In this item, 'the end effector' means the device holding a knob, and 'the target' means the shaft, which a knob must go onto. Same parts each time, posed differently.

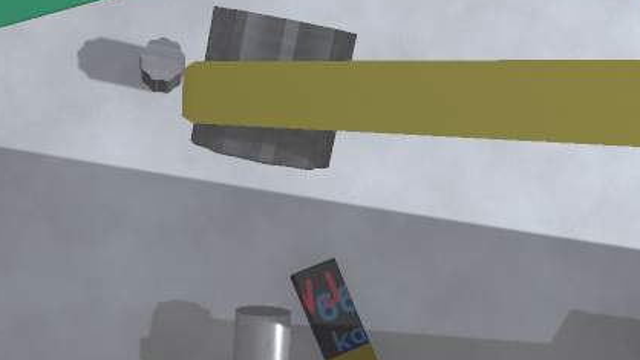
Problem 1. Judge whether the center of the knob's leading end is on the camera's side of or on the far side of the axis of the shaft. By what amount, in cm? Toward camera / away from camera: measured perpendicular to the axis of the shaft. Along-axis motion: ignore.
0.74 cm to the camera's side
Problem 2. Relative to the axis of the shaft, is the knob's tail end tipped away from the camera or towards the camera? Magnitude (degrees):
5 deg towards
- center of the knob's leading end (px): (259, 154)

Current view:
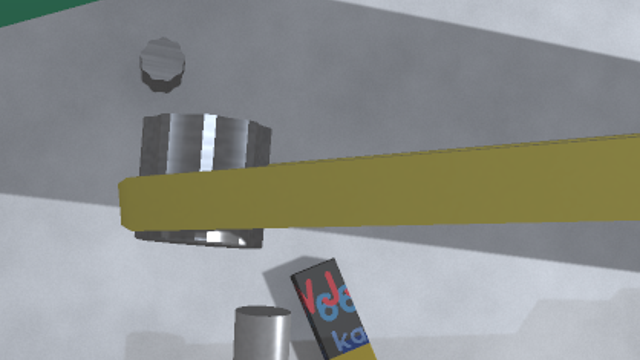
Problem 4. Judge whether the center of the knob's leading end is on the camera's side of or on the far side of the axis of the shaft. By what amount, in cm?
0.30 cm to the far side
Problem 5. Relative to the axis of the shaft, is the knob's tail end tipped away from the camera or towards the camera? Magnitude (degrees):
9 deg away
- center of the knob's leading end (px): (198, 244)

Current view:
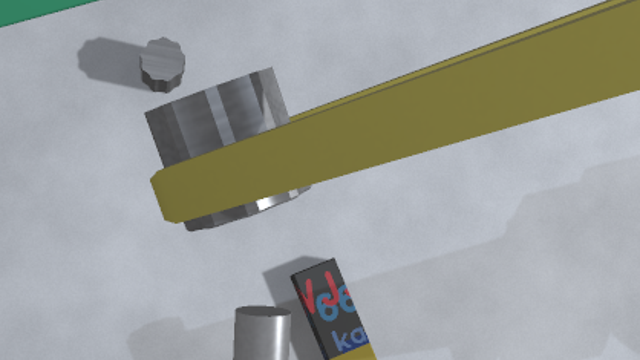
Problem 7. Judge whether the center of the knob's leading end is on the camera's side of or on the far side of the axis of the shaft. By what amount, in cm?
0.08 cm to the camera's side
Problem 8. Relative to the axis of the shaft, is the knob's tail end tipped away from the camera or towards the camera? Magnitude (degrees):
2 deg towards
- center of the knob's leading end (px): (249, 209)

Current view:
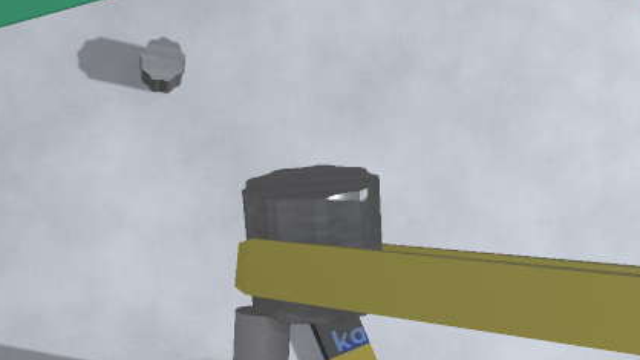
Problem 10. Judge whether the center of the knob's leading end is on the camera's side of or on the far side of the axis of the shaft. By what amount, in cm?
0.16 cm to the camera's side
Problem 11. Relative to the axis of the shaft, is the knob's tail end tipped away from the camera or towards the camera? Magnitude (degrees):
11 deg towards
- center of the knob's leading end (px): (317, 300)

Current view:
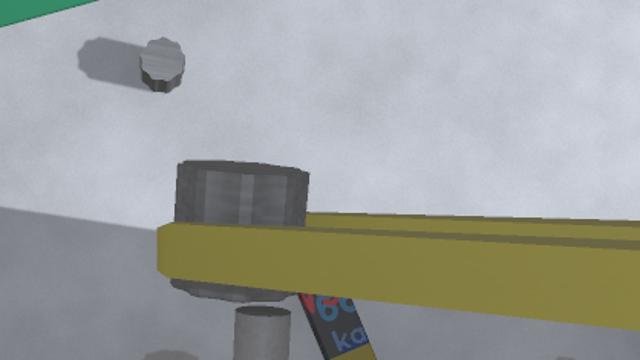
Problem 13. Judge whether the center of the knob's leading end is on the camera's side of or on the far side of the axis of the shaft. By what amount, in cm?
0.08 cm to the far side
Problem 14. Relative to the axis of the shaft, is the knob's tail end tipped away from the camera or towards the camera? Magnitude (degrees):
3 deg towards
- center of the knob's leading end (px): (234, 287)

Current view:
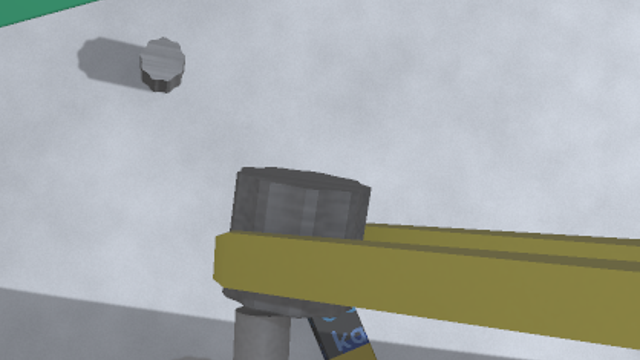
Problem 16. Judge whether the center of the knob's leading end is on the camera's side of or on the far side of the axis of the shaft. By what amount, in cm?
0.13 cm to the camera's side
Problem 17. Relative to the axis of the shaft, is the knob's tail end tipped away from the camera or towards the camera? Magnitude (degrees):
5 deg towards
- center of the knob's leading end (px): (286, 299)

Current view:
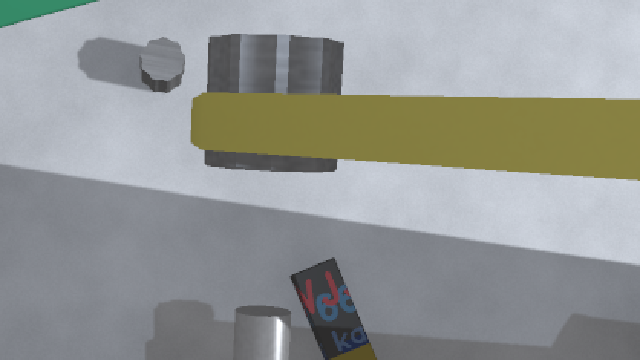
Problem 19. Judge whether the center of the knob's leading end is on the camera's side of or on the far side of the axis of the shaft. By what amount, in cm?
0.00 cm
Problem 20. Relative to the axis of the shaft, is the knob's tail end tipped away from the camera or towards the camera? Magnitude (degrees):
0 deg
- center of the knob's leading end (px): (270, 168)
